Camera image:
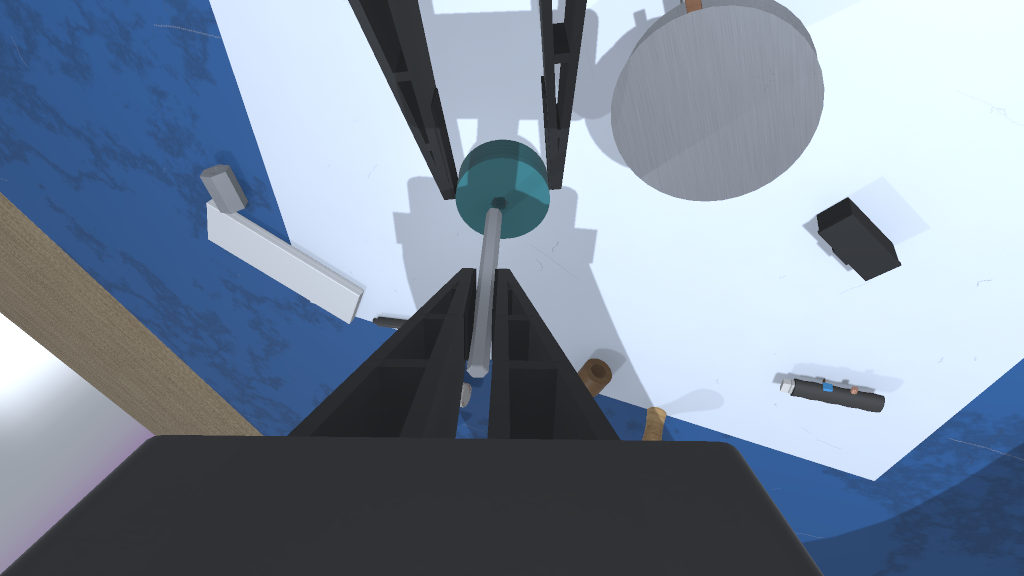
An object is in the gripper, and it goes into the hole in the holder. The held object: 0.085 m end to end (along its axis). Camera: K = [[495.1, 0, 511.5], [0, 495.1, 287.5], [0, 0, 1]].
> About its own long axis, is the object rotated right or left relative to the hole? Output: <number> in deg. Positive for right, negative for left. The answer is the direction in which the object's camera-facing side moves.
+8
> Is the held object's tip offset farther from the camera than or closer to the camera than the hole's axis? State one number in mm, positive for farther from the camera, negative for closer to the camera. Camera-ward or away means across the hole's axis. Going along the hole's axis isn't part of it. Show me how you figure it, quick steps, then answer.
Tip at (494, 213), hole at (499, 203)
Gap along the axis ≈ 0.3 mm
Pushed straight in, it lands at (494, 213)
Its miss has a component of 9.3 px farther from the camera
Scale that way ≈ 1.96 px/mm
Offset = 9.3 / 1.96 = 4.7 mm
=> +4.7
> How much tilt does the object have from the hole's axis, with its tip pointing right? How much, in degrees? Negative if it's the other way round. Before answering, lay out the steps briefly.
Tip at (494, 213)
50 mm back along its center line: (485, 293)
If it were straight, that would be at (490, 293)
The difference has a component of 4.8 px left
At about 2.8 px/mm, that's 4.8 / 2.8 = 1.7 mm
Its tail end leans asin(1.7 / 50) = 2° that way, so its tip points right
=> +2
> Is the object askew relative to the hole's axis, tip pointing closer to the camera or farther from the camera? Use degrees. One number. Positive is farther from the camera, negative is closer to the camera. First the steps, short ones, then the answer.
If it were straight, the object would be seen about 34° from end-on
It's seen about 35° from end-on
Its tail end leans 35 - 34 = 1° farther from the camera, so its tip points closer to the camera
=> -1
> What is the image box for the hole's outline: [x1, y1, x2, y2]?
[491, 197, 507, 210]
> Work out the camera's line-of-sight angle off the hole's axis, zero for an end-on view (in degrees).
33°
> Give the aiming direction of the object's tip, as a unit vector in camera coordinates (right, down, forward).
[0.03, -0.68, 0.73]
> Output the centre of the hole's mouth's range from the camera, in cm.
21.4 cm
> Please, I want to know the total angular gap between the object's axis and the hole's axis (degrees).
2°
